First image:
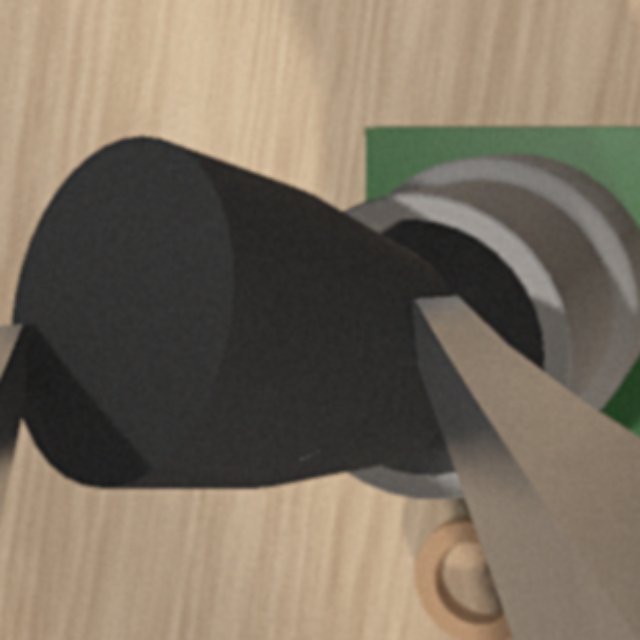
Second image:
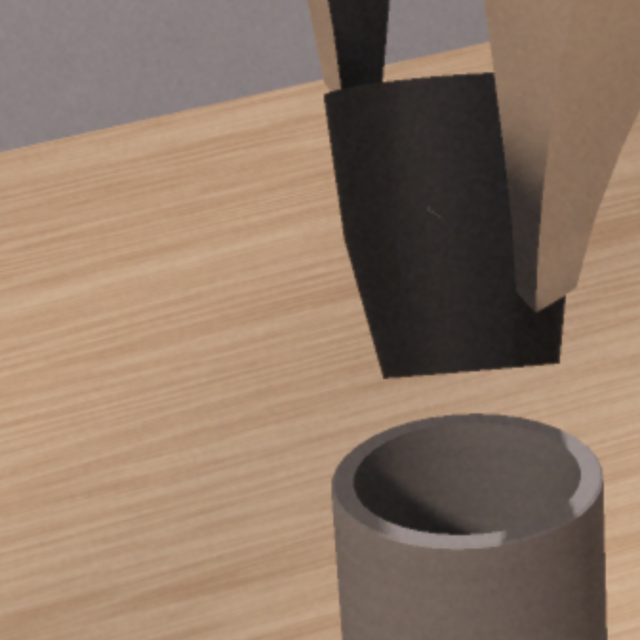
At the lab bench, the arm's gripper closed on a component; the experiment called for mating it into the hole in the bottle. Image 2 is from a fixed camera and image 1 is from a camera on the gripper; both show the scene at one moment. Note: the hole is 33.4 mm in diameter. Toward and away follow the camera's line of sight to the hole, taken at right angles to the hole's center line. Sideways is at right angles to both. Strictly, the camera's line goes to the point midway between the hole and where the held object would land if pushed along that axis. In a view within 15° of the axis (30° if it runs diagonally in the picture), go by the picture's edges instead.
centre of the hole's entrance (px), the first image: (414, 346)
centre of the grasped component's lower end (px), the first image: (377, 354)
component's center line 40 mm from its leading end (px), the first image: (119, 307)
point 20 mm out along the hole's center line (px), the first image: (370, 373)
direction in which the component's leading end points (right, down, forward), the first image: [0.74, 0.25, 0.63]
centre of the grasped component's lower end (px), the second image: (471, 371)
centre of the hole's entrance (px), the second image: (467, 477)
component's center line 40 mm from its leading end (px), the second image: (446, 92)
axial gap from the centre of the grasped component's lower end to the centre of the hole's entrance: 17 mm
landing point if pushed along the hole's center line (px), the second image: (476, 473)
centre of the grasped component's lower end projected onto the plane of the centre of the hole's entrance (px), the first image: (414, 333)
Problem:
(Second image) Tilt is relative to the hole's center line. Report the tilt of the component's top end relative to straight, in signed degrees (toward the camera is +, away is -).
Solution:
-28°
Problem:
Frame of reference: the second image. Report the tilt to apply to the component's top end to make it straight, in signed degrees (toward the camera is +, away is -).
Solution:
+28°
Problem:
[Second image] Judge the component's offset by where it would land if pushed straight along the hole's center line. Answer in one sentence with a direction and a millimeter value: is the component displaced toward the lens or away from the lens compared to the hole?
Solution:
It is displaced 1 mm away from the lens.
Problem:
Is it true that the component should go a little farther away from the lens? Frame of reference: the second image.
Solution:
No
